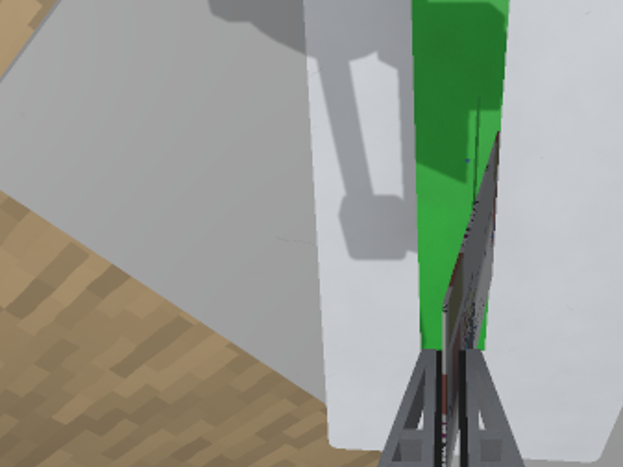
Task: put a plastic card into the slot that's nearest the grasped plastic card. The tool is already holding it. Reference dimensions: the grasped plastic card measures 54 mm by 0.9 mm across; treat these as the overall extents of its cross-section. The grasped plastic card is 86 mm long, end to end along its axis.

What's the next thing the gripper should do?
Tilt the plastic card's tail end 10.0° right and 4.9° to the far side, pivoting on its tip. Move the plastic card 5.2 mm left and 9.9 mm to the far side. Then push it straight in.
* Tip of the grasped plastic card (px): (494, 209)
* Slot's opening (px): (476, 160)
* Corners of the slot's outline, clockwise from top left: (477, 99), (480, 99), (475, 214), (472, 214)
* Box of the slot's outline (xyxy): [472, 99, 480, 214]
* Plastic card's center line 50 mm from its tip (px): (471, 301)
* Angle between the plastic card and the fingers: 11.6°
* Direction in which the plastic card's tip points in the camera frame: [0.18, -0.56, 0.81]
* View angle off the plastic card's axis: 29.4°
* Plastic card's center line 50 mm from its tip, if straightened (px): (506, 313)
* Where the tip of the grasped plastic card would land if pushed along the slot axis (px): (487, 137)
